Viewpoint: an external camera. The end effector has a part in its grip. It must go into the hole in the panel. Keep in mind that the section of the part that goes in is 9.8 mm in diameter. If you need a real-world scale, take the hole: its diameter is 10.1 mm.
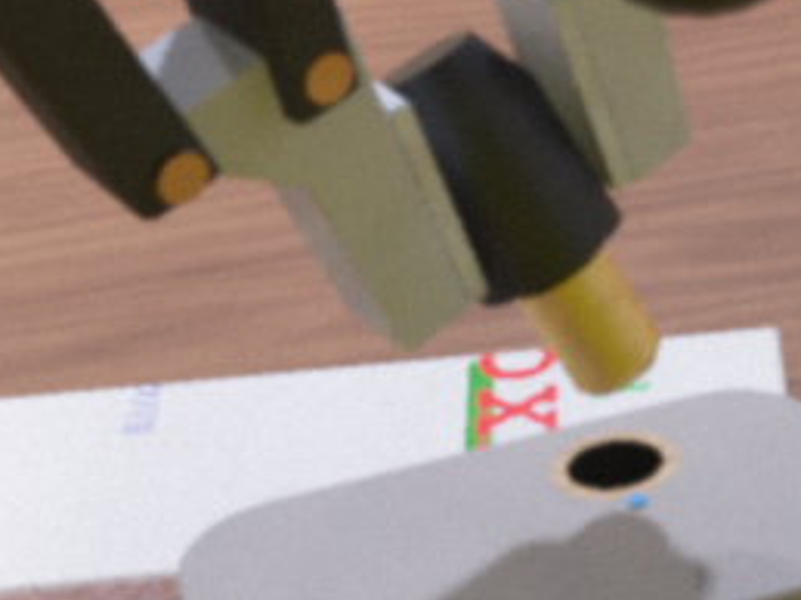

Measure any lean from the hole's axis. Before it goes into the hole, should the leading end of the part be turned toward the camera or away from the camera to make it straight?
away
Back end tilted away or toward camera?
away
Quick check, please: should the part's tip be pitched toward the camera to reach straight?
No
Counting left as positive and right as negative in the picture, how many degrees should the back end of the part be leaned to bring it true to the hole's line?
-24°
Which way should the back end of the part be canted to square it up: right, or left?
It should be canted right.
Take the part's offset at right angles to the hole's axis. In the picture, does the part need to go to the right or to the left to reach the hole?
It needs to go to the left.
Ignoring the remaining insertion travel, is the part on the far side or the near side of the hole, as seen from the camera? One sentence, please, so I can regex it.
It is on the near side.
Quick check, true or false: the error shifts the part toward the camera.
True
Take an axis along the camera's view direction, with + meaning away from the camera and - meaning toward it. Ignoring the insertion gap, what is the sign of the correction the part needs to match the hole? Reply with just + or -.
+
